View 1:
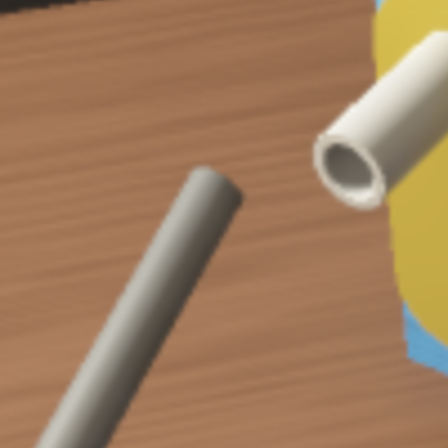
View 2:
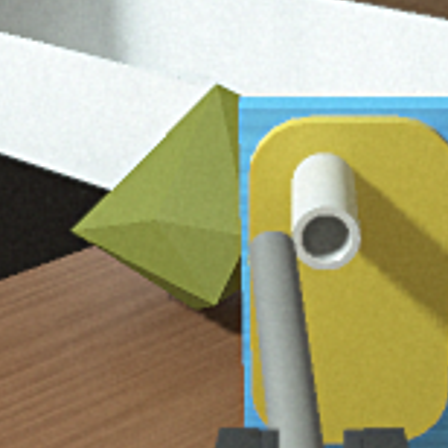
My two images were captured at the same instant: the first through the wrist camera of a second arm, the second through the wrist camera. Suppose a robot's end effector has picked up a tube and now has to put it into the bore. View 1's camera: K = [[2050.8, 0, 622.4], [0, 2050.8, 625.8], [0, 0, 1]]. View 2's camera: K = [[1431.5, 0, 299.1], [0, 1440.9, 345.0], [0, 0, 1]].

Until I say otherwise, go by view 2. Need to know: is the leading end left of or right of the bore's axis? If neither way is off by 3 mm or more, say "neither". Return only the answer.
left

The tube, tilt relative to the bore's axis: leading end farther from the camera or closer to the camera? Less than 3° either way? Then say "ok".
closer

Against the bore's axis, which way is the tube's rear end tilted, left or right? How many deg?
right, 6°

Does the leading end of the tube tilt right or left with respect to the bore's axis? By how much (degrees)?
left, 6°

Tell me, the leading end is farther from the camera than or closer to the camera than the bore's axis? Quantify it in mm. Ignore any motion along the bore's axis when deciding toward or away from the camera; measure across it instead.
closer, 4.9 mm
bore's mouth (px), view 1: (348, 171)
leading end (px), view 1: (218, 185)
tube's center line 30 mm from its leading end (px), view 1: (107, 382)
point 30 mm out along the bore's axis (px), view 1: (210, 304)
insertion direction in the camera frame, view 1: [0.49, -0.67, 0.56]
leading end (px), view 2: (272, 248)
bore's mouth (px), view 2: (326, 238)
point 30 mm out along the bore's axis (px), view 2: (329, 317)
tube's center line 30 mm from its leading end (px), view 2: (289, 389)
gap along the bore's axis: 15.6 mm
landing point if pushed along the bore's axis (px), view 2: (273, 211)
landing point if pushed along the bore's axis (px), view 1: (290, 120)

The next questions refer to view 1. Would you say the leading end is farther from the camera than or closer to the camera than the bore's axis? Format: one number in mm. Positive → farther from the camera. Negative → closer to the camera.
1.8

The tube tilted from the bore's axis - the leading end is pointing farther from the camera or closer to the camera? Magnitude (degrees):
closer, 11°

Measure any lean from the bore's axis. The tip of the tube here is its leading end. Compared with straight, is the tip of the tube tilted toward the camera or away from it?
The tip is tilted 11° toward the camera.
